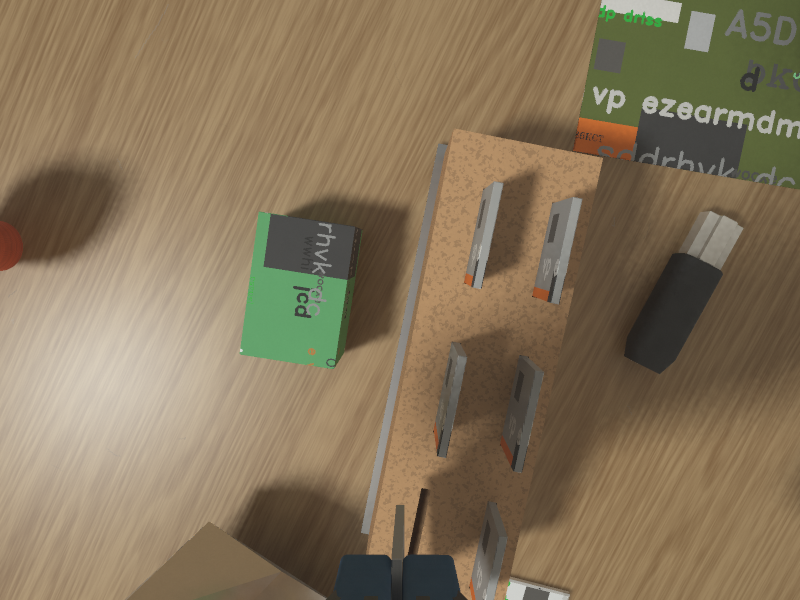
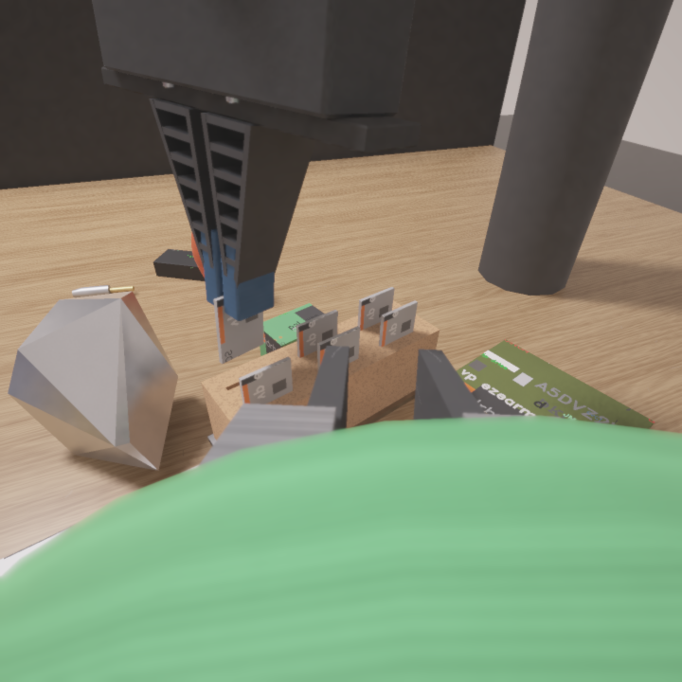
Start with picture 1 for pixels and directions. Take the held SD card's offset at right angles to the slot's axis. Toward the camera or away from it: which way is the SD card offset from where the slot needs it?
Toward
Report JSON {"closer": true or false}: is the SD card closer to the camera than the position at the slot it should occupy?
{"closer": true}
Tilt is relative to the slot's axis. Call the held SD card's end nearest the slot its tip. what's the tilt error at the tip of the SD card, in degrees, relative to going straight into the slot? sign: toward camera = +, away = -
-5°
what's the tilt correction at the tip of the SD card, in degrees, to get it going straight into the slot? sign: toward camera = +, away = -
+5°
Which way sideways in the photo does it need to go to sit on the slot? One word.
right
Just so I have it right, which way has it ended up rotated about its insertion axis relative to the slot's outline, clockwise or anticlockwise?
Anticlockwise
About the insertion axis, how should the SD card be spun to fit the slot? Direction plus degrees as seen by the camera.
CW 11°
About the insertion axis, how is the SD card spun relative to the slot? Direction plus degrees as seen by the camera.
CCW 11°
